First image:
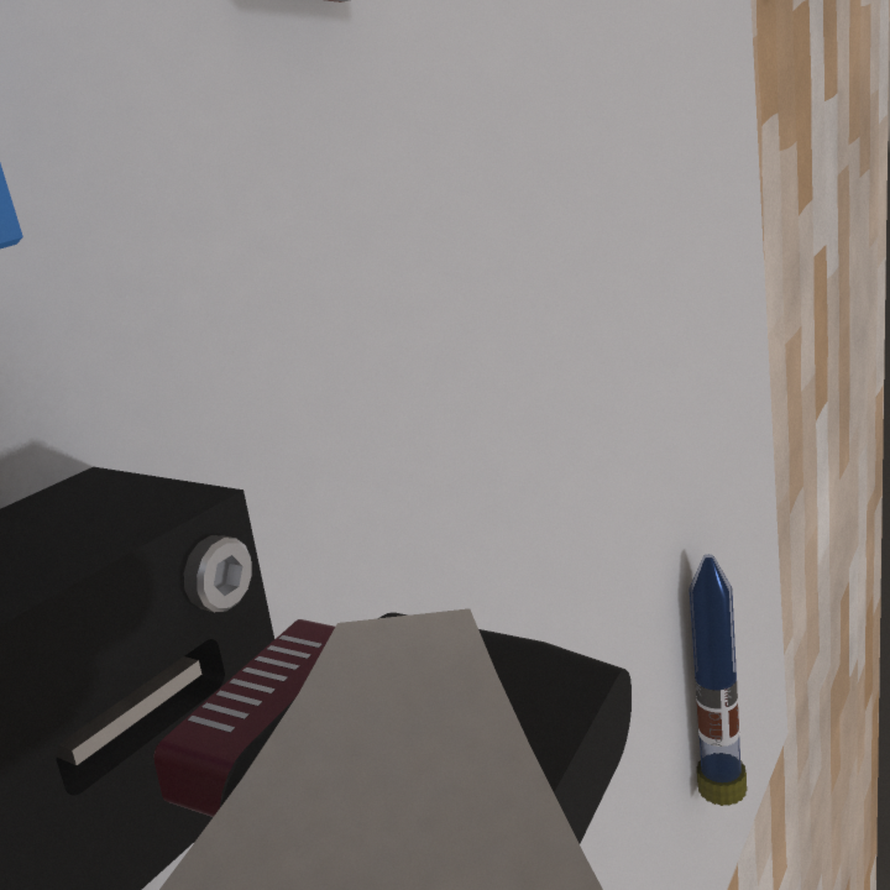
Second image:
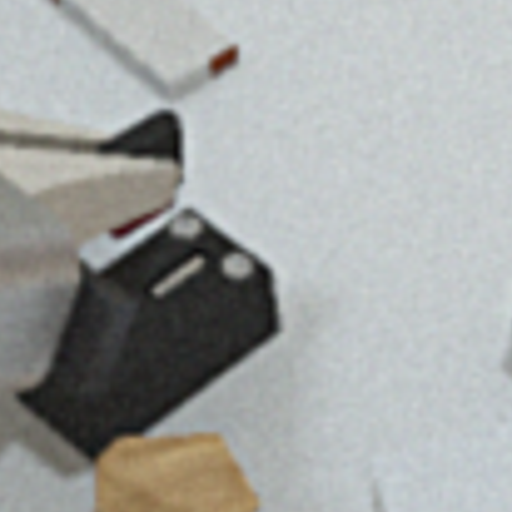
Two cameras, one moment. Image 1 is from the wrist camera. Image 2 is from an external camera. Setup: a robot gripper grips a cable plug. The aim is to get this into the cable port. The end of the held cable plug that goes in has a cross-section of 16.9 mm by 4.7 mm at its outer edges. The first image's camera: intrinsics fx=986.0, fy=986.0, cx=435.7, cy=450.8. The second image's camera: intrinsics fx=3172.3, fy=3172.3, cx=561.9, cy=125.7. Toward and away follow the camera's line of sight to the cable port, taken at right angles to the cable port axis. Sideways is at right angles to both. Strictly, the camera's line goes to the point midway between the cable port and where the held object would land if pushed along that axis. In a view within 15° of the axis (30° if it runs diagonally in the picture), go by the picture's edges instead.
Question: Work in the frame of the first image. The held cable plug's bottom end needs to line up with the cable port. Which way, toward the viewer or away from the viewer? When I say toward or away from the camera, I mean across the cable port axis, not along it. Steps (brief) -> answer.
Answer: The first image: leading end at (237,702), cable port at (147,712)
The second image: leading end at (140,219), cable port at (177,273)
Let g be the gap along the axis, d the offset away from the first image's camera, and s the offset downward in the first image
s ≈ -2.7 mm
In the first image it looks 5.5 mm out along the axis: 0.7 g + 0.71 d + 0.02 s = 5.5
In the second image it looks -5.8 mm across the axis (right is positive): 0.98 d - 0.2 s = -5.8
Solving: g = 14.5 mm, d = -6.5 mm
Answer: Away
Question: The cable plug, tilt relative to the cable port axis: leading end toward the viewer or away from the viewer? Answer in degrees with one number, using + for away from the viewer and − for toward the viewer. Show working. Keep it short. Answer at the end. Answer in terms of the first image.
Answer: Leading end at (237,702)
20 mm back along its center line: (499,771)
If it were straight, that would be at (482,780)
The difference has a component of 16.2 px away from the viewer
At about 7.58 px/mm, that's 16.2 / 7.58 = 2.1 mm
Its rear end leans asin(2.1 / 20) = 6° that way, so its leading end points toward the viewer
Answer: -6
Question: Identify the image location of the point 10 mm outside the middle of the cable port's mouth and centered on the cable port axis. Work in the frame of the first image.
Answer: (235,742)
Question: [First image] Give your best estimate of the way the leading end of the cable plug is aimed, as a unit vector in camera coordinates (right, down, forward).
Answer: [-0.89, -0.10, 0.45]
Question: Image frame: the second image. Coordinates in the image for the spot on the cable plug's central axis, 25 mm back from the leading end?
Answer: (139,135)
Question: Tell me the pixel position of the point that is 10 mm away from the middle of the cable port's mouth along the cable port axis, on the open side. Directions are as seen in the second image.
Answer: (172,242)
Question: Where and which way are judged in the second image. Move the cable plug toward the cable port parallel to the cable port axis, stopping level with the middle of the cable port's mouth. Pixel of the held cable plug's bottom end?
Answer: (148,264)
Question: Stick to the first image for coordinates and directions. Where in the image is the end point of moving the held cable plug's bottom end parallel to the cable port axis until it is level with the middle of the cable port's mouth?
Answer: (103,659)
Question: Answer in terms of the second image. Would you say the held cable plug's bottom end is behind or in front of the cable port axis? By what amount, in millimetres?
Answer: Behind, 4.1 mm
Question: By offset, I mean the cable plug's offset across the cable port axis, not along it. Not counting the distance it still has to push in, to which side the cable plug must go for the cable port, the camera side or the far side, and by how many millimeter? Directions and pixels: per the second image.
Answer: To the camera side, 4.1 mm.
